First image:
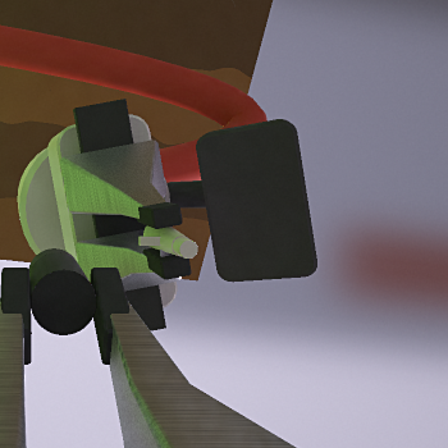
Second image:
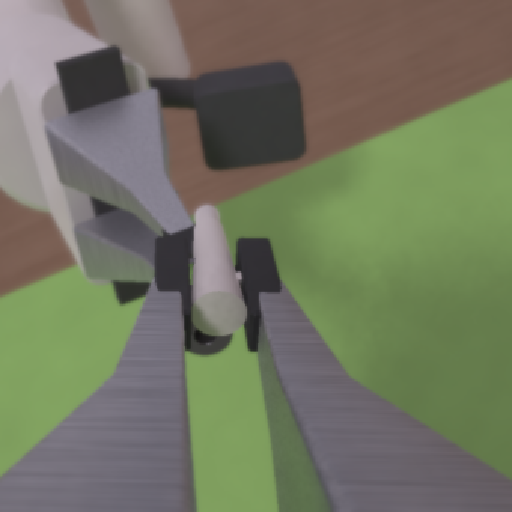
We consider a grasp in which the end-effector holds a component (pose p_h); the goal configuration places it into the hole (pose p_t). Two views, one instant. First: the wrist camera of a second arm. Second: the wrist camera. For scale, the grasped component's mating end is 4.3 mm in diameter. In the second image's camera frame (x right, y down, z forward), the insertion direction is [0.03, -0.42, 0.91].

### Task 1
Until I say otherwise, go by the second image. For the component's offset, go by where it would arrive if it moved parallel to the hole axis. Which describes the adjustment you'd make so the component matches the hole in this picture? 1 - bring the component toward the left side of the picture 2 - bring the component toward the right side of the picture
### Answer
1
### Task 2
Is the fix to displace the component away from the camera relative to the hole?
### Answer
Yes
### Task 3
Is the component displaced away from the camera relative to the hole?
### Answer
No
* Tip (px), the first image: [188, 249]
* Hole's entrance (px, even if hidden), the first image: [54, 274]
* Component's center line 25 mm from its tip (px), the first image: [159, 235]
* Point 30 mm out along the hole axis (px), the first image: [46, 252]
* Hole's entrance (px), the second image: [205, 335]
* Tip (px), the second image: [206, 214]
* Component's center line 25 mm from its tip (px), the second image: [217, 304]
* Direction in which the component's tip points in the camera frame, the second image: [0.03, -0.42, 0.91]
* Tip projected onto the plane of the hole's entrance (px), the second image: [205, 203]
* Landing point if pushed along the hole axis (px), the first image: [194, 252]
